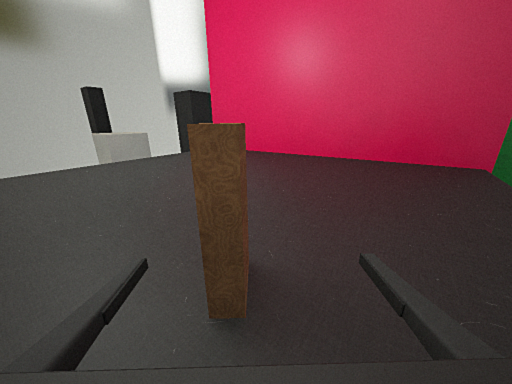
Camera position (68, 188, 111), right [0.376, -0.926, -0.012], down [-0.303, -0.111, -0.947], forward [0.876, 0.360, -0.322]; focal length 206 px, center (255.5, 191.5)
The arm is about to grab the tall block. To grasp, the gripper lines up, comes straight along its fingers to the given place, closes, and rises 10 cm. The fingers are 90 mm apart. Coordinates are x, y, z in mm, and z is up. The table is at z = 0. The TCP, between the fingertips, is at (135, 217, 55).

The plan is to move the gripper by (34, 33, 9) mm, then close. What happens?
It's held firmly, and lifts cleanly.
